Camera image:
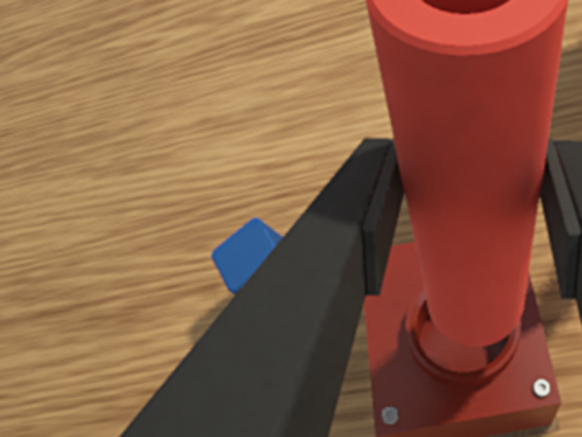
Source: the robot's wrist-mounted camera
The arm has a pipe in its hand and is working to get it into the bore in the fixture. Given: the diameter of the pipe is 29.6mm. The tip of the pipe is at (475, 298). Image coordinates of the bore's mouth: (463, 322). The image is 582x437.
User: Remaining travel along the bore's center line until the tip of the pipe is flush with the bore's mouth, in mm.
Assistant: 25.1 mm
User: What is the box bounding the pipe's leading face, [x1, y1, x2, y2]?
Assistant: [427, 254, 523, 346]
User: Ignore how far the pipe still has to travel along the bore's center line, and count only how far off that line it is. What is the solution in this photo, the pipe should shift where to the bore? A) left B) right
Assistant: A
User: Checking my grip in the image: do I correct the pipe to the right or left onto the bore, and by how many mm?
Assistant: Left, 4.1 mm
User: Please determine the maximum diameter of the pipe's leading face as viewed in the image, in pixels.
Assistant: 96 px
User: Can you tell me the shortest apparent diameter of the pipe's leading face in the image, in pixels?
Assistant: 92 px
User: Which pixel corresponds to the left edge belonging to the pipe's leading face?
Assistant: (427, 299)
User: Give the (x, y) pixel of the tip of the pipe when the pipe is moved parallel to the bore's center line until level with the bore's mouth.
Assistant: (475, 327)
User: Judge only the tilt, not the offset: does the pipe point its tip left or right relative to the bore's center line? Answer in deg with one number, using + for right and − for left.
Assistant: 1
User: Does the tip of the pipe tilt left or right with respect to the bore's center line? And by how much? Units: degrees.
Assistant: right, 1°
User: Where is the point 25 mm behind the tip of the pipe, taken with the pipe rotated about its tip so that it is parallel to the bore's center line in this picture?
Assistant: (476, 263)
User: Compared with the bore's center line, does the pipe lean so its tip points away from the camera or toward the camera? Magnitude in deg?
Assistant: away, 1°
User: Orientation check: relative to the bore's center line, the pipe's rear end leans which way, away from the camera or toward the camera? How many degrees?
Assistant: toward, 1°
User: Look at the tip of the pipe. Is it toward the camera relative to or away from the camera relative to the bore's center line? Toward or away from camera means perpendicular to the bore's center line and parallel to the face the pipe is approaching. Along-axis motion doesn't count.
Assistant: toward
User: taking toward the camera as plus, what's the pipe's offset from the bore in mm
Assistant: +1.7 mm
